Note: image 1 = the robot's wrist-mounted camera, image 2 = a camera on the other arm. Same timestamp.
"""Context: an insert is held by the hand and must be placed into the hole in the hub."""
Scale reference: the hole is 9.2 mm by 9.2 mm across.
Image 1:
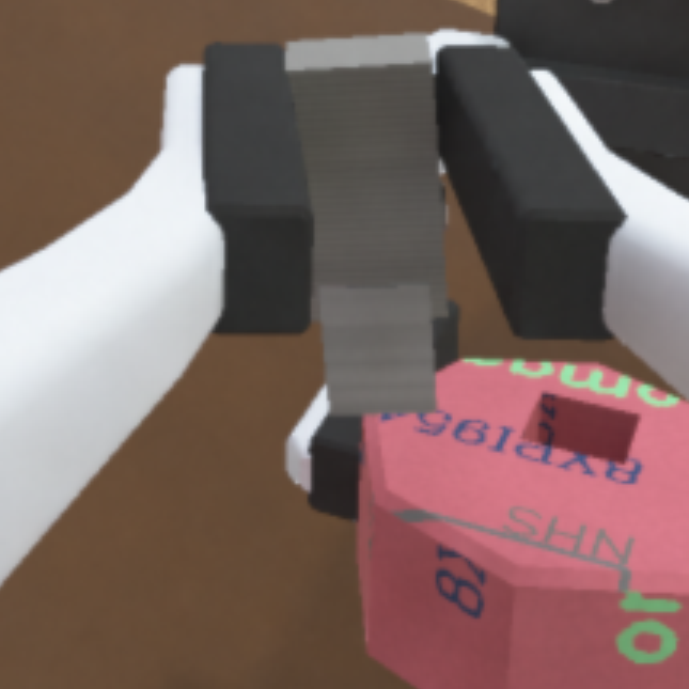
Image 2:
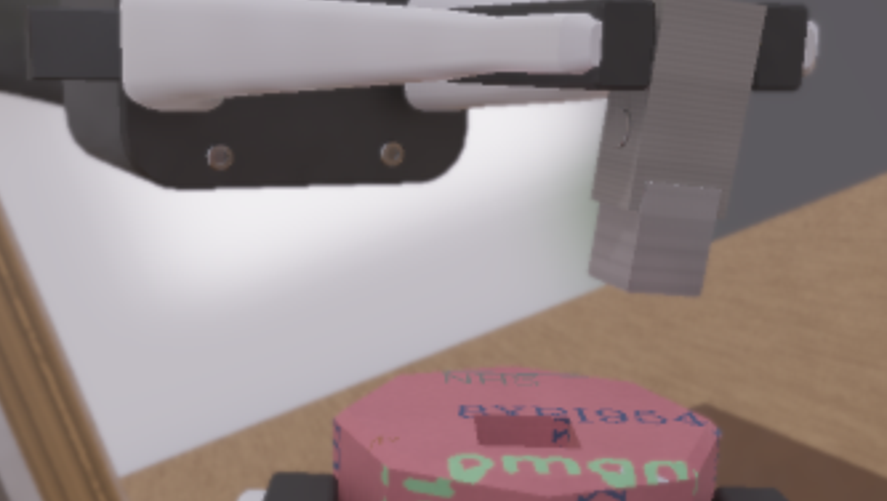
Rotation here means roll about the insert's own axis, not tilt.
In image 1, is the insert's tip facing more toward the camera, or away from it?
away
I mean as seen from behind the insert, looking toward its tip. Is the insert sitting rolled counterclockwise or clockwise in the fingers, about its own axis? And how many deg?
5 degrees clockwise
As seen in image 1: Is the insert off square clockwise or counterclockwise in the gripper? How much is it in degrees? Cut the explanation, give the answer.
5 degrees clockwise
